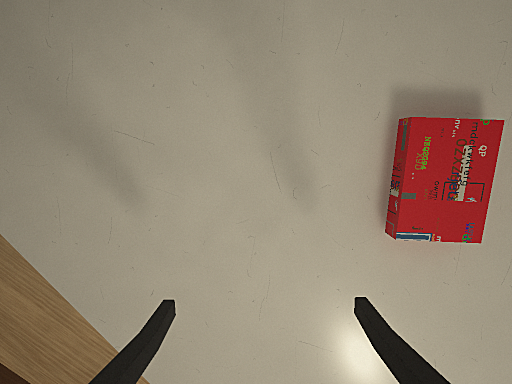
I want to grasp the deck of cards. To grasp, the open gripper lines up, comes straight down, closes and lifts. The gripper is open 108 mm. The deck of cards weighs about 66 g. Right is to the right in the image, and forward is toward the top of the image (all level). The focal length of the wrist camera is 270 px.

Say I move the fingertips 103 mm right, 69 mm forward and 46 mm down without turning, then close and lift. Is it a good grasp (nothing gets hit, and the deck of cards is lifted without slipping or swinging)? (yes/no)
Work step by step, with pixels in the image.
Open fingertips: (331, 185) and (483, 181)
Their height above the table: 5 mm
Way in: clear.
The fingers overlap it by 12 mm from their tips.
Width at the pads: 59 mm
Once gripped, the pads press on it head-on.
Weight: about 66 g
Center of mass: (439, 180), 3 mm horizontally from the middle of where it's gripped
The pads can hold that.
Answer: yes

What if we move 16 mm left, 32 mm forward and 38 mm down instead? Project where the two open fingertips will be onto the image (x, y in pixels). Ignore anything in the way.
(167, 236) and (316, 233)

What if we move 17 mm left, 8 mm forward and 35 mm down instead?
(167, 269) and (315, 266)

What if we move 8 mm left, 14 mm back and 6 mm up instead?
(160, 335) and (343, 334)

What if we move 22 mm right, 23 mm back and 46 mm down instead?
(222, 299) and (360, 297)
